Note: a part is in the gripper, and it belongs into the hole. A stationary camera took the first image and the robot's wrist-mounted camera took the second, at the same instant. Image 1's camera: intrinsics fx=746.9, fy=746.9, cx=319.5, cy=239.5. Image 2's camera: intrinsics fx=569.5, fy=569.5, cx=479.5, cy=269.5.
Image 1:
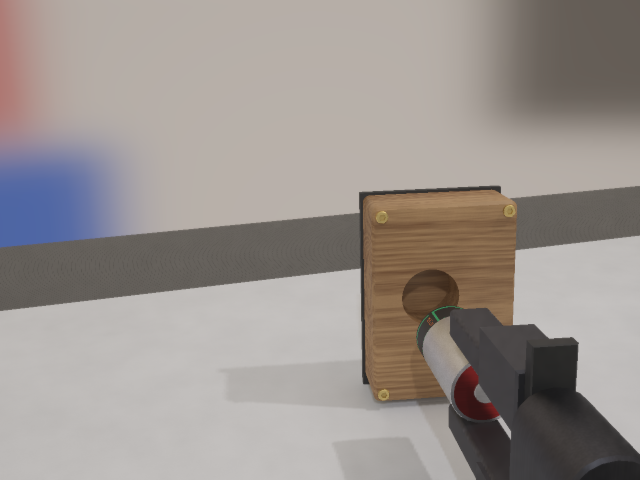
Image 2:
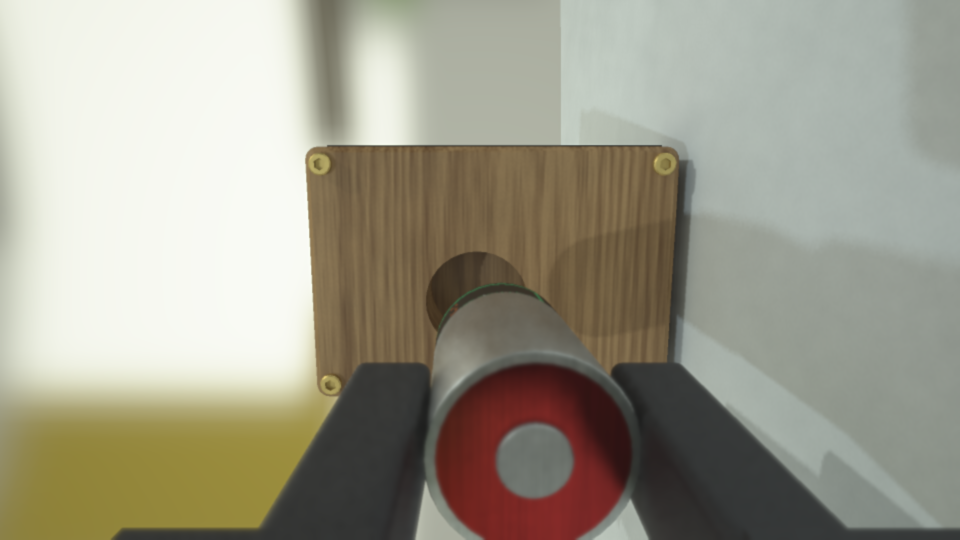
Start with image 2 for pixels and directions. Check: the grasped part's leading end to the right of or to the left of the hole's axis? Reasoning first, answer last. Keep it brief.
Leading end at [500, 346], hole at [476, 301]
Gap along the axis ≈ 42.2 mm
Pushed straight in, it lands at [495, 306]
Its miss has a component of 19.1 px to the right
Scale that way ≈ 3.05 px/mm
Offset = 19.1 / 3.05 = 6.3 mm
Answer: right
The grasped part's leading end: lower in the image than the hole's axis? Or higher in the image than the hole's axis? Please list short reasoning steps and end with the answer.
Leading end at [500, 346], hole at [476, 301]
Gap along the axis ≈ 42.2 mm
Pushed straight in, it lands at [495, 306]
Its miss has a component of 4.1 px toward the bottom of the picture
Scale that way ≈ 2.97 px/mm
Offset = 4.1 / 2.97 = 1.4 mm
Answer: lower
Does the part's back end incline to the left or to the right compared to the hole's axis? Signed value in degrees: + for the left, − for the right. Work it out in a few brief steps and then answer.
Leading end at [500, 346]
50 mm back along its center line: [525, 427]
If it were straight, that would be at [511, 438]
The difference has a component of 13.9 px to the right
At about 5.95 px/mm, that's 13.9 / 5.95 = 2.3 mm
Its back end leans asin(2.3 / 50) = 3° that way, so its leading end points to the left
Answer: -3
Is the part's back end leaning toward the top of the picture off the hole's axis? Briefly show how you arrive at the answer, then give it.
Leading end at [500, 346]
50 mm back along its center line: [525, 427]
If it were straight, that would be at [511, 438]
The difference has a component of 10.5 px toward the top of the picture
At about 5.54 px/mm, that's 10.5 / 5.54 = 1.9 mm
Its back end leans asin(1.9 / 50) = 2° that way, so its leading end points toward the bottom of the picture
Answer: yes
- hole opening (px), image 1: [430, 297]
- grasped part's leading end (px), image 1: [446, 334]
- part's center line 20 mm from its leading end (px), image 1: [458, 351]
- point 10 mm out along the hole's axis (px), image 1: [434, 302]
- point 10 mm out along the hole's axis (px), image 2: [476, 309]
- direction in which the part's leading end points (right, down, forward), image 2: [-0.05, -0.14, 0.99]
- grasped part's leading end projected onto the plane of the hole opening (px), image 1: [428, 307]
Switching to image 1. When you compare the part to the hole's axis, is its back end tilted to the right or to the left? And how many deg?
2° right
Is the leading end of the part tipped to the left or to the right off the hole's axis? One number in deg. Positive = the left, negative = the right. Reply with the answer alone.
+2
